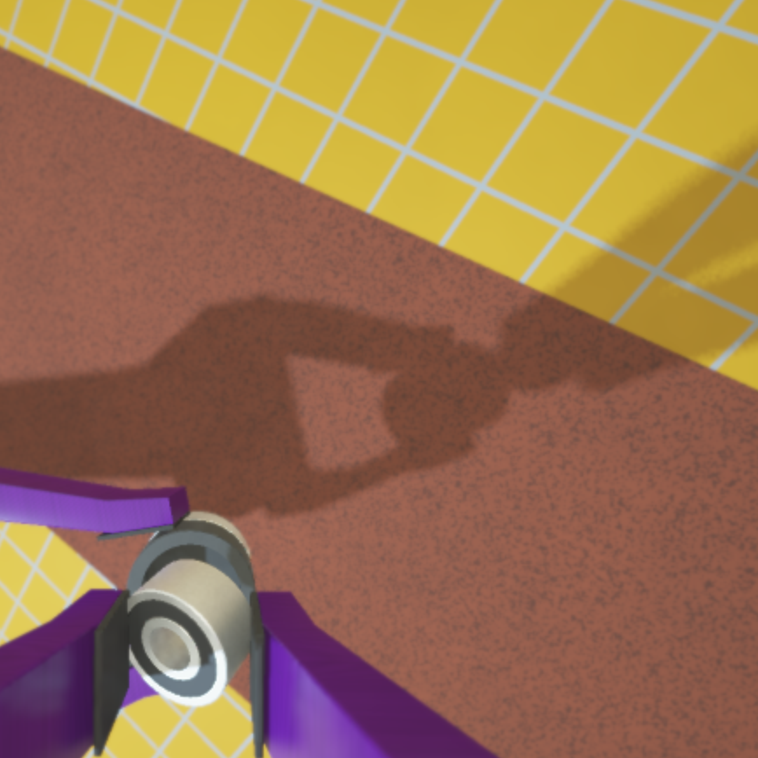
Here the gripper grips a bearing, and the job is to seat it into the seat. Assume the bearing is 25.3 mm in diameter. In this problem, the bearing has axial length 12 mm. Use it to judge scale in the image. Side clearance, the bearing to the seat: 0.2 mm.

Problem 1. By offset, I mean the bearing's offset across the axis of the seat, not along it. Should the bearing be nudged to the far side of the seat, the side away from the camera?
Yes
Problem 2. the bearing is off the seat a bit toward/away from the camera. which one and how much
toward, 3.2 mm
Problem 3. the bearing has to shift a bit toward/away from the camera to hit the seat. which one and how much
away, 3.2 mm
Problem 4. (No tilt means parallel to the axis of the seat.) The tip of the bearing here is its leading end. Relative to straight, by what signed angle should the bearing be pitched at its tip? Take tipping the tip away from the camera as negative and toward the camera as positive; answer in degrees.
-21.6°
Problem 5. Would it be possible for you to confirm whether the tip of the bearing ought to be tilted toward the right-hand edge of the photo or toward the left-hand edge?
It ought to be tilted toward the left-hand edge.
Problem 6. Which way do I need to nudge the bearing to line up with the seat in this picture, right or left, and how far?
Left, 3.4 mm
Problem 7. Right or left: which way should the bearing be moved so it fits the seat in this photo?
left
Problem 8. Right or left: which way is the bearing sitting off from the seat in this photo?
right
